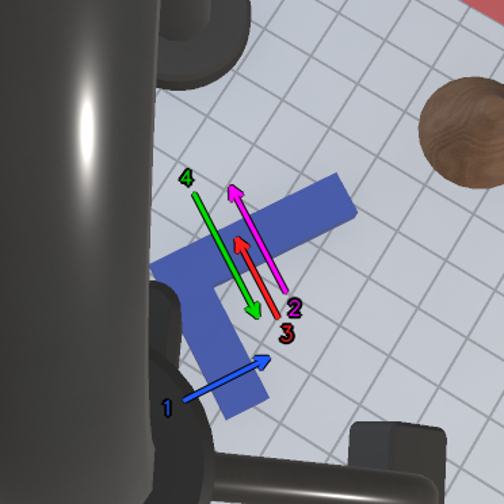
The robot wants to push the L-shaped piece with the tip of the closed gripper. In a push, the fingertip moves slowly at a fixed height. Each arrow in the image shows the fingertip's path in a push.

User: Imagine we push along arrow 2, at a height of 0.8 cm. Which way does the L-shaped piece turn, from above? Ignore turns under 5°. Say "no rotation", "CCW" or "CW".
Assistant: CCW
